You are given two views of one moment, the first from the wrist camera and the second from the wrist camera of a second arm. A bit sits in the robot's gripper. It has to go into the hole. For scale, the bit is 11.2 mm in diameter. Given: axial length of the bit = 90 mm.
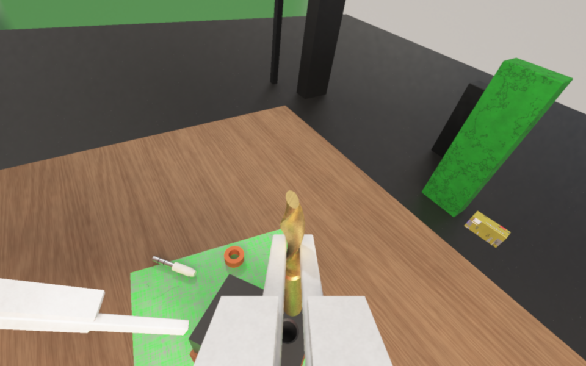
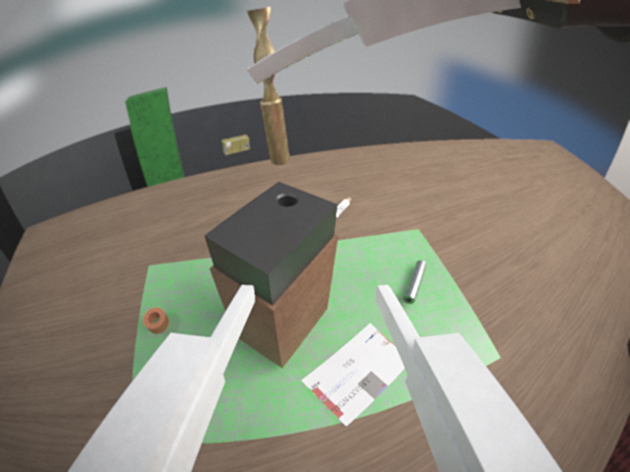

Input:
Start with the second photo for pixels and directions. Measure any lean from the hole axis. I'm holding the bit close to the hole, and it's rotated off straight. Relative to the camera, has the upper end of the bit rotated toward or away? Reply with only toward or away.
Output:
toward

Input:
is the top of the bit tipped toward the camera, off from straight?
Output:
yes

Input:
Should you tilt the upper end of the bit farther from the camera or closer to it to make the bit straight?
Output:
farther

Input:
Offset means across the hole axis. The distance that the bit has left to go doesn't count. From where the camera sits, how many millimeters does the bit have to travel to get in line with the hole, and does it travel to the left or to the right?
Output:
3.8 mm, to the right

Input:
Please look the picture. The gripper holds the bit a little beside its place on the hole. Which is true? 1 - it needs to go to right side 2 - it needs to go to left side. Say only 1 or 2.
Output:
1

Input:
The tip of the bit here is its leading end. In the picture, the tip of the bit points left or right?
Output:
right

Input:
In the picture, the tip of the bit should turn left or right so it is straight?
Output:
left

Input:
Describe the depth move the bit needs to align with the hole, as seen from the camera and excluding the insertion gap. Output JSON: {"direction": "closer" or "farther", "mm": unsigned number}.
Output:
{"direction": "closer", "mm": 1.5}

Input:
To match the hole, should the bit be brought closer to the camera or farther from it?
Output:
Closer
